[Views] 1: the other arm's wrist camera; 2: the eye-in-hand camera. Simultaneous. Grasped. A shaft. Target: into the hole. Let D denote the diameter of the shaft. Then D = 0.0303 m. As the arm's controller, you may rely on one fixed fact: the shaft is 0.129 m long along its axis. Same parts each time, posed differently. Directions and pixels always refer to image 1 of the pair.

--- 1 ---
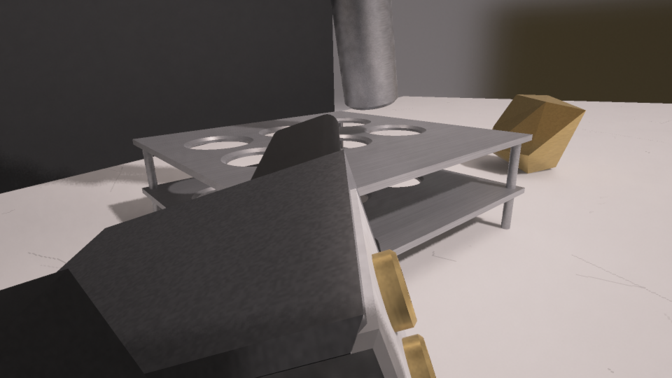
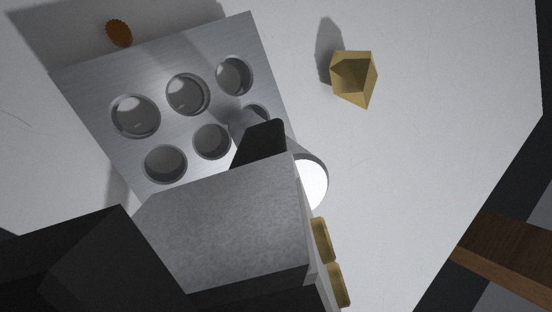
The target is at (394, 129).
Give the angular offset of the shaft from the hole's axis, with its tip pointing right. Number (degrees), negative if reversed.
6
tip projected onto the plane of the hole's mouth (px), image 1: (371, 132)

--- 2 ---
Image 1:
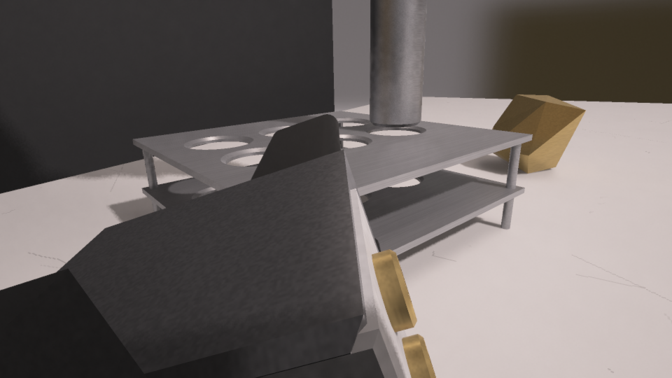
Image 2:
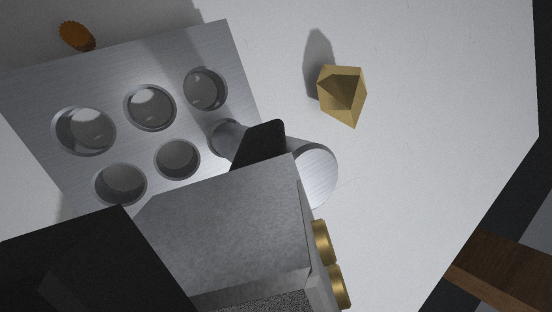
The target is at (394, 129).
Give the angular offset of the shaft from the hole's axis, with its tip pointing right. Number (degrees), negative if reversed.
0
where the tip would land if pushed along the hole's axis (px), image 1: (394, 129)
